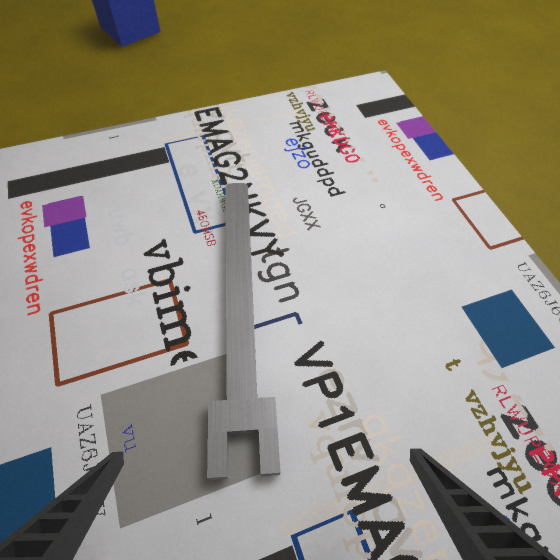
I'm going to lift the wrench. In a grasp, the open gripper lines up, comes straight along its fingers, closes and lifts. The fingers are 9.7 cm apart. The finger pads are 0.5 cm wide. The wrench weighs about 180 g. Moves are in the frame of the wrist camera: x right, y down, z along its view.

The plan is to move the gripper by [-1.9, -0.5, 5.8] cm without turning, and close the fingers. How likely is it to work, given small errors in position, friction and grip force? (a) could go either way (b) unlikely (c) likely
c

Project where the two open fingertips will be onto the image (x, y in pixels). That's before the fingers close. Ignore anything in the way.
[129, 396] and [334, 394]

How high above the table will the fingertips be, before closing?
0.4 cm

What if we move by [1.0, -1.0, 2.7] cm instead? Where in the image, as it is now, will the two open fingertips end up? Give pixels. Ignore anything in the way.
[173, 403] and [414, 401]

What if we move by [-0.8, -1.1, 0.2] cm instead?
[102, 422] and [386, 420]

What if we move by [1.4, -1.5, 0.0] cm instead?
[166, 412] and [451, 409]

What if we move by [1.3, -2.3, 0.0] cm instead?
[162, 388] and [447, 386]

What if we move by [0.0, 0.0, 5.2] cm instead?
[165, 410] and [375, 408]

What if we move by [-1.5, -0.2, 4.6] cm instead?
[128, 409] and [346, 407]

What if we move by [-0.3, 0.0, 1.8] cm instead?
[134, 437] and [388, 434]
